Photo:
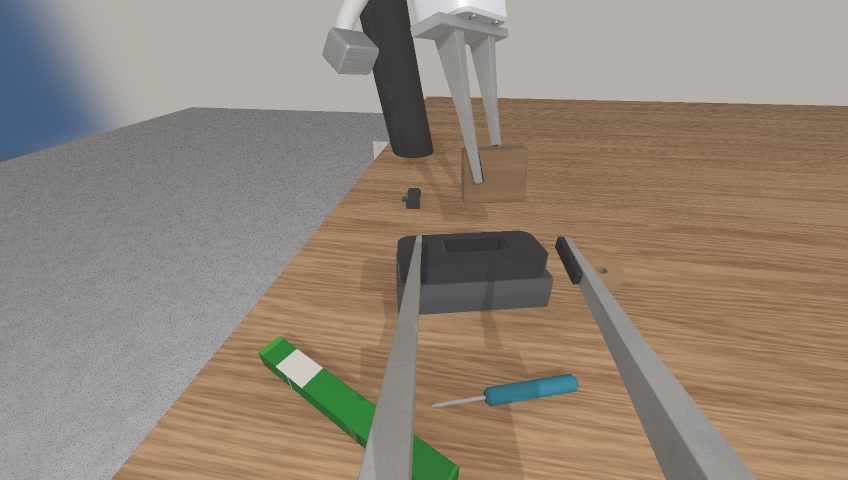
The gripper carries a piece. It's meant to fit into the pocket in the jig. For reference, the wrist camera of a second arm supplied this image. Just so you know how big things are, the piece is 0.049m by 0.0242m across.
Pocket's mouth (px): x=474, y=243
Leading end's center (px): x=491, y=198
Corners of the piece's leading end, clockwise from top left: x=462, y=195, x=518, y=194, x=524, y=201, x=463, y=203
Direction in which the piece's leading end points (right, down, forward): [0.05, 0.92, 0.39]
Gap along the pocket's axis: 32.8 mm
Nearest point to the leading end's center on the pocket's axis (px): x=476, y=205
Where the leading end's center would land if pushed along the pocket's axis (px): x=489, y=234

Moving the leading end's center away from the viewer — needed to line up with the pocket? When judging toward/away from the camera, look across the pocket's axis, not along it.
No

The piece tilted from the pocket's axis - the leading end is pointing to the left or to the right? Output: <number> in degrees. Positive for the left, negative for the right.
-2

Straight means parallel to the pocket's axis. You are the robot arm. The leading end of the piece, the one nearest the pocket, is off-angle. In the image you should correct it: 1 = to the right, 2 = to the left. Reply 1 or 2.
2

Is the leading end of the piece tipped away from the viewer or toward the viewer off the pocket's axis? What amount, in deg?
2° toward

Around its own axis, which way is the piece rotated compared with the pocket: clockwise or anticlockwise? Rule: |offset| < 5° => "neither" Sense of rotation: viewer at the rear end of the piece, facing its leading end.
Clockwise

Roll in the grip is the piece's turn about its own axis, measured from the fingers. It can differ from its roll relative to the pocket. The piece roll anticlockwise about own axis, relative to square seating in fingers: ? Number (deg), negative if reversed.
32
